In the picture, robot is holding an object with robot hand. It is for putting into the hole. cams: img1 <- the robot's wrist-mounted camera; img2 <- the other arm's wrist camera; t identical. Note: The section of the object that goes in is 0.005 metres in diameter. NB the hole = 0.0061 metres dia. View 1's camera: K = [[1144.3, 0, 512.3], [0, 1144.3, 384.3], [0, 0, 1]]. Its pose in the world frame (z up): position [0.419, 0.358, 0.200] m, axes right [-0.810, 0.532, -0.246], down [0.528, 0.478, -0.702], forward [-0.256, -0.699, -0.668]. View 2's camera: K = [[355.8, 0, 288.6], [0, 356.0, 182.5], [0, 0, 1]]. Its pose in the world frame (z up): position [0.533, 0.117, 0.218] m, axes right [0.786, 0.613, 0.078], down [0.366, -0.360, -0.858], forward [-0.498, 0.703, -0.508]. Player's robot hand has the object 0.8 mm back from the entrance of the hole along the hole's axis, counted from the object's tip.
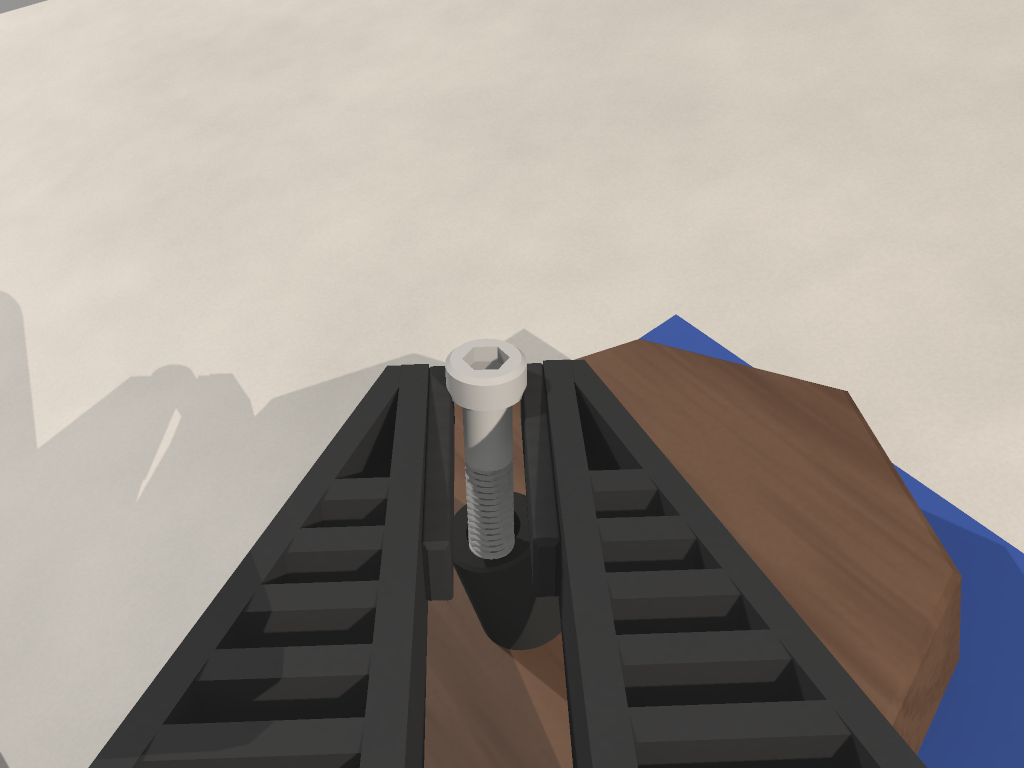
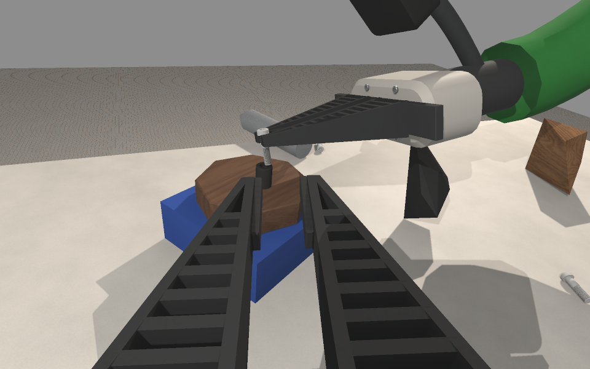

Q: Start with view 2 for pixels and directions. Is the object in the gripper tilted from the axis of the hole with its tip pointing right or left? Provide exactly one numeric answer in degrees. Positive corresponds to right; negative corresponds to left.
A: 12

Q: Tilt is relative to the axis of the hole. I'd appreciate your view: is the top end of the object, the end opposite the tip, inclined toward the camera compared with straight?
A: No

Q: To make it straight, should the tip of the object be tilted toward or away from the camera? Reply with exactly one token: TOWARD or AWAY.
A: AWAY

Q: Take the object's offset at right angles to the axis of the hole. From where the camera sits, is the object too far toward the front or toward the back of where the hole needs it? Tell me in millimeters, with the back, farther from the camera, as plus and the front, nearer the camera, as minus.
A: +0.9 mm
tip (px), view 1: [491, 544]
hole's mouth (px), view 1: [493, 528]
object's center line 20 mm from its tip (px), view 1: [486, 390]
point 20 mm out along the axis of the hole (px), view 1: [439, 400]
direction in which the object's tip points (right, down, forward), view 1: [0.01, 0.82, 0.57]
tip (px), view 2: [268, 164]
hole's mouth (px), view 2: [264, 165]
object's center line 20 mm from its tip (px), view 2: [263, 135]
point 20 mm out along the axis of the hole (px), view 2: [265, 137]
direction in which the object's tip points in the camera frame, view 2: [0.14, 0.93, 0.35]
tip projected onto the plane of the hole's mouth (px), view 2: [268, 165]
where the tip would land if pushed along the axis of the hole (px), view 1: [493, 548]

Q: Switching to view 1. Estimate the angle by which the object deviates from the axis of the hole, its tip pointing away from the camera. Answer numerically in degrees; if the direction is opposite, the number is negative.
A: -4

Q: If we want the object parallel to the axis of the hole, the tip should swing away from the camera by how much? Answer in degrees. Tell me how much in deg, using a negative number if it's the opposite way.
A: 4

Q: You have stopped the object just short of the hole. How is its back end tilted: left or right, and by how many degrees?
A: Right, 15°
